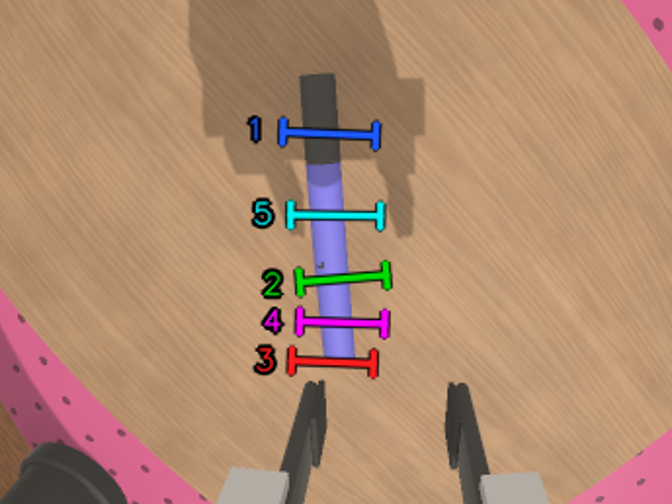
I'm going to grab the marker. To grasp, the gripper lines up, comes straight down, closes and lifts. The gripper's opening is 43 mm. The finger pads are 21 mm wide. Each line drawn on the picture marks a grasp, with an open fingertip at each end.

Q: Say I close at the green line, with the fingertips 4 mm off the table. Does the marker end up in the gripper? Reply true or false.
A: true
